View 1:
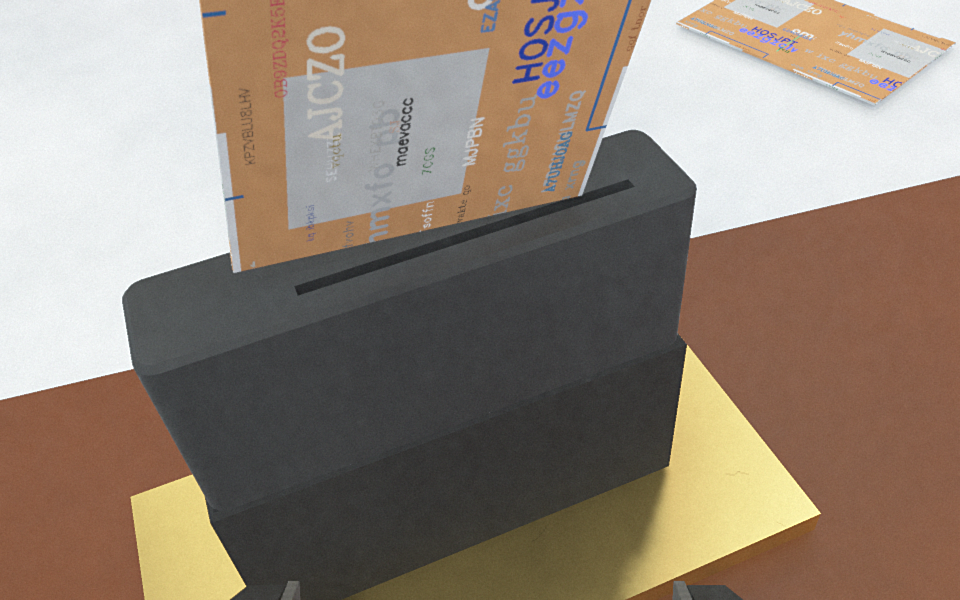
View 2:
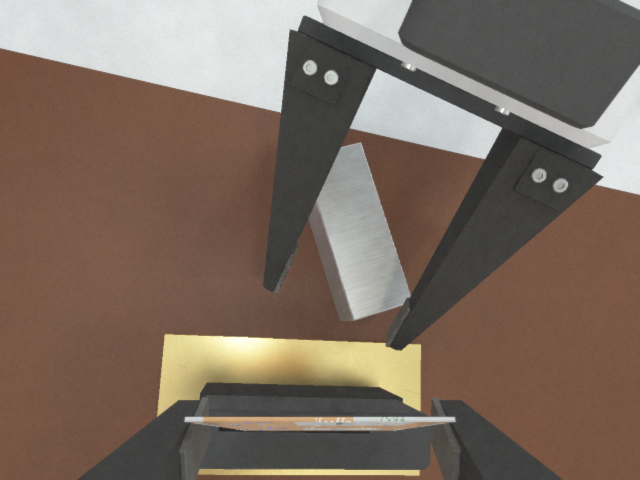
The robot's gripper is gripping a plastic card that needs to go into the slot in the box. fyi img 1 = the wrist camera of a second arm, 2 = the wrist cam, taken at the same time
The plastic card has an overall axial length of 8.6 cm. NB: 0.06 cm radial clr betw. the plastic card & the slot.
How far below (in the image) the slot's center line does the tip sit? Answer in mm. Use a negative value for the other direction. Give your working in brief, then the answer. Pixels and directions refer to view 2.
Tip at [320, 429], slot at [295, 429]
Gap along the axis ≈ 5.1 mm
Pushed straight in, it lands at [317, 426]
Its miss has a component of 2.6 px toward the top of the picture
Scale that way ≈ 2.86 px/mm
Offset = 2.6 / 2.86 = 0.9 mm
=> -0.9
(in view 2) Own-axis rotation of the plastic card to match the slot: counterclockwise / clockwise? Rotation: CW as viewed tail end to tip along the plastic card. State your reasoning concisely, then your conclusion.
Across its tip, its midline runs from [248, 429] to [391, 429]
Matched to the slot, that would run from [248, 426] to [391, 431]
So it's rolled about 2° counterclockwise
=> clockwise
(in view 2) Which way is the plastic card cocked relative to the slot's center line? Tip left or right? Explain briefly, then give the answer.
Tip at [320, 429]
50 mm back along its center line: [320, 424]
If it were straight, that would be at [348, 468]
The difference has a component of 26.9 px left
At about 3.74 px/mm, that's 26.9 / 3.74 = 7.2 mm
Its tail end leans asin(7.2 / 50) = 8° that way, so its tip points right
=> right
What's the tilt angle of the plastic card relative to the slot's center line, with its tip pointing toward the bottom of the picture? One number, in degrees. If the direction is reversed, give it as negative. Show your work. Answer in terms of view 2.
Tip at [320, 429]
50 mm back along its center line: [320, 424]
If it were straight, that would be at [348, 468]
The difference has a component of 43.4 px toward the top of the picture
At about 4.0 px/mm, that's 43.4 / 4.0 = 10.8 mm
Its tail end leans asin(10.8 / 50) = 12° that way, so its tip points toward the bottom of the picture
=> 12
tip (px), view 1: [419, 229]
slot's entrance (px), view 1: [471, 234]
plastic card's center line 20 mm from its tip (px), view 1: [434, 126]
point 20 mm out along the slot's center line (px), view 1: [459, 123]
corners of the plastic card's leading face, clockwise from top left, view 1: [242, 266], [571, 193], [574, 197], [244, 271]
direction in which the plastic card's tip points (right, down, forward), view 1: [-0.16, 0.58, 0.80]
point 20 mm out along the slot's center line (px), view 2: [301, 442]
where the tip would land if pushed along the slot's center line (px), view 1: [423, 255]
